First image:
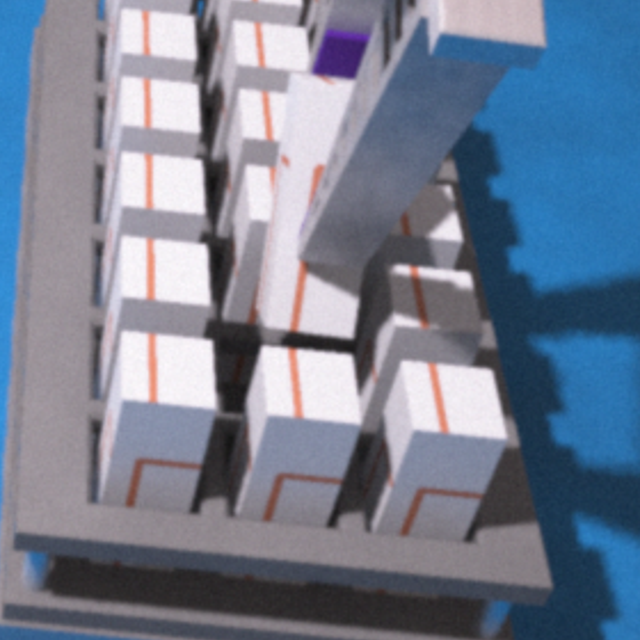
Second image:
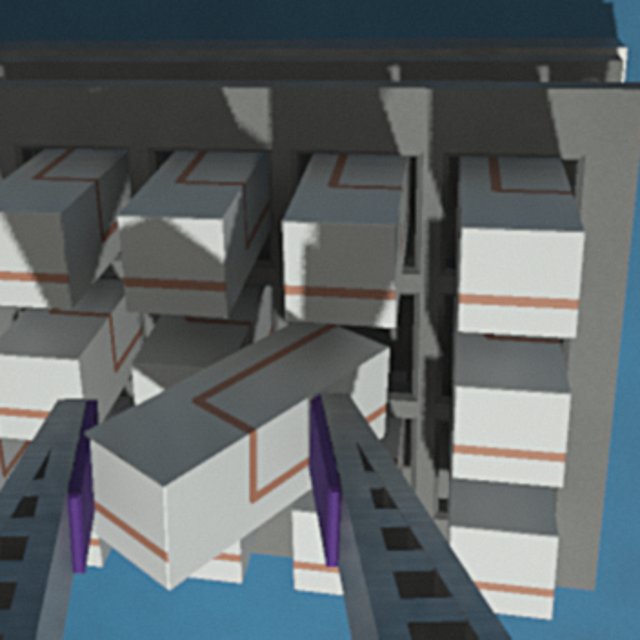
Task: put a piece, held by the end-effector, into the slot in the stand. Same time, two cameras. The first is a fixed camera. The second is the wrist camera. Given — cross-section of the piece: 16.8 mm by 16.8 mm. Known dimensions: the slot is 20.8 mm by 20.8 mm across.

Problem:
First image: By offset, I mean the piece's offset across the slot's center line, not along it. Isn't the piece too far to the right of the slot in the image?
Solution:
Yes

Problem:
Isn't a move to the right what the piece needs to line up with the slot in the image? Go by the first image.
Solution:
No

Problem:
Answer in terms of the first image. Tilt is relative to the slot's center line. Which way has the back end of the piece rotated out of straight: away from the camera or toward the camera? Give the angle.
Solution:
Away from the camera, 31°

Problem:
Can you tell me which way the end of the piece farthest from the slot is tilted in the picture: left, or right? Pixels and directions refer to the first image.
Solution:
Left

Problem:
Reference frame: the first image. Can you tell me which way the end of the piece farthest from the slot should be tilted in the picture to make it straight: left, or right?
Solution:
Right
